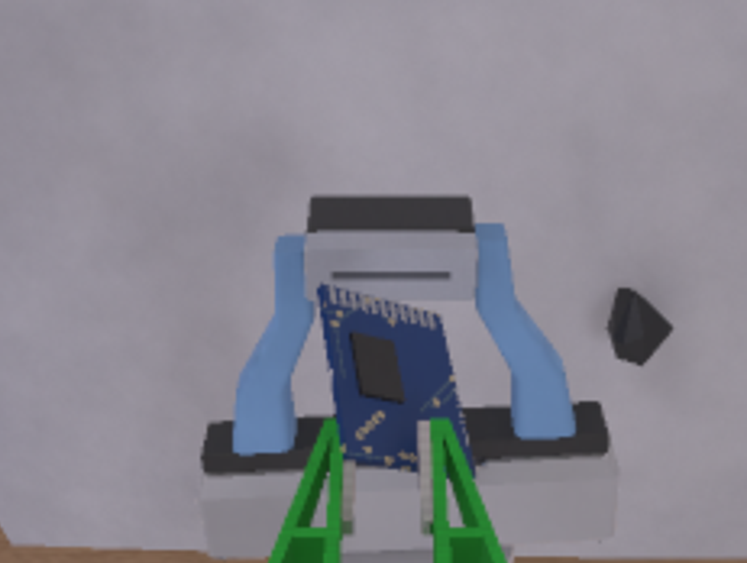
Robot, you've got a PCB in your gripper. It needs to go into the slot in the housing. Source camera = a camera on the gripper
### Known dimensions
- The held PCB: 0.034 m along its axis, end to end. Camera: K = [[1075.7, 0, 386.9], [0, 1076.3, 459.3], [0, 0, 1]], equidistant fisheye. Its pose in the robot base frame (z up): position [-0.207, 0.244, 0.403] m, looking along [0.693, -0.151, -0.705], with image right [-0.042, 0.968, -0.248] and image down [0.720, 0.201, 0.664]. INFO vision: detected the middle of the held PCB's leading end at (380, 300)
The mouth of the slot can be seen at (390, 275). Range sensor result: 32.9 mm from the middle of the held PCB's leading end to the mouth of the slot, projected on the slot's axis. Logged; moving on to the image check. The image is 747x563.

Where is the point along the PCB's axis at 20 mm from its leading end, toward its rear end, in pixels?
(398, 396)

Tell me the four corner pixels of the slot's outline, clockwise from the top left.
(331, 272), (450, 272), (450, 279), (331, 279)

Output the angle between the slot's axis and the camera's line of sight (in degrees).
34

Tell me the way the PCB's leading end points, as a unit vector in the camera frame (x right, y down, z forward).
[-0.15, -0.86, 0.48]

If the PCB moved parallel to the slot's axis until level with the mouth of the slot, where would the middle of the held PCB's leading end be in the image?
(380, 206)

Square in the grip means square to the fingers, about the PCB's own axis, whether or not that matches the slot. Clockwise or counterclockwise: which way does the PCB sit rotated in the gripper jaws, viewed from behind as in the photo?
Clockwise

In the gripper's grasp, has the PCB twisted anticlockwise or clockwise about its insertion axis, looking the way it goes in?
Clockwise

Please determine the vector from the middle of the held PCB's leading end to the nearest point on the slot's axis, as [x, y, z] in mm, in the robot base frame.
[16.5, 2.6, -0.5]

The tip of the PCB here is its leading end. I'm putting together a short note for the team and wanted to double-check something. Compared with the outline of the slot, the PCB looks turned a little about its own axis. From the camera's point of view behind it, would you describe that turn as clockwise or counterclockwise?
Clockwise

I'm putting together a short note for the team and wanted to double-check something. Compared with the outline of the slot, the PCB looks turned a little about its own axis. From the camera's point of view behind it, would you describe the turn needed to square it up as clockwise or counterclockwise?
Counterclockwise

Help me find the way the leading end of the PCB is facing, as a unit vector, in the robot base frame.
[-0.28, -0.40, -0.87]

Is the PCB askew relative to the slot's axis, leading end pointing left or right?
Left

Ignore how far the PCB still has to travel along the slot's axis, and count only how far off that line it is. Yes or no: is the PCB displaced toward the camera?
Yes

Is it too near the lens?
Yes

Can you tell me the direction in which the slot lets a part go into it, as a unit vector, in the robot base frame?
[0.01, -0.25, -0.97]

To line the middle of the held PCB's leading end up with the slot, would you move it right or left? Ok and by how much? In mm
2.0 mm right

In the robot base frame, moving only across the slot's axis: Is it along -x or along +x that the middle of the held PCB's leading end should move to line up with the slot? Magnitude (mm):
16.5 mm +x

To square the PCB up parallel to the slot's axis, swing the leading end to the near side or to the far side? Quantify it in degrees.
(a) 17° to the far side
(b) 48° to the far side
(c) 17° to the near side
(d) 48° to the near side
a

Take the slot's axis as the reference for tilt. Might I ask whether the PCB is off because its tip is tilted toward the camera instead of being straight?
Yes
